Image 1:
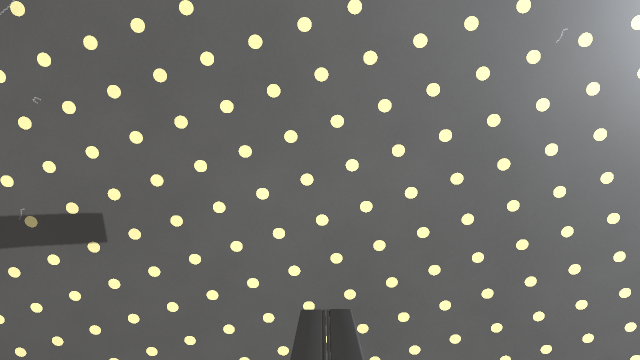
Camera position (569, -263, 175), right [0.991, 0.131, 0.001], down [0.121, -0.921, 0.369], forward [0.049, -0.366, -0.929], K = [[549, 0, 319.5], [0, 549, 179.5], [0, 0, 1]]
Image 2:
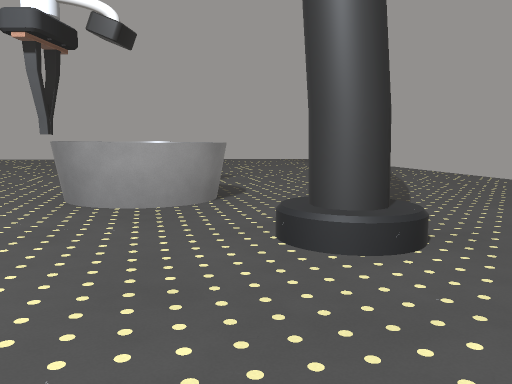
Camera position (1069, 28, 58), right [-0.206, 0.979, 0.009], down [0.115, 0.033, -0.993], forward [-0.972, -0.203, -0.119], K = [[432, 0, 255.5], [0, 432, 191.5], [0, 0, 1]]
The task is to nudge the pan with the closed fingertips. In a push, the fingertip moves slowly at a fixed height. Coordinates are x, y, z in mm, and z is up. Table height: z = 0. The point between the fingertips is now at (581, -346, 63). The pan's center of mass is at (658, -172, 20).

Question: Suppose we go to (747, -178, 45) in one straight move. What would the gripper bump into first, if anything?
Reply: The pan
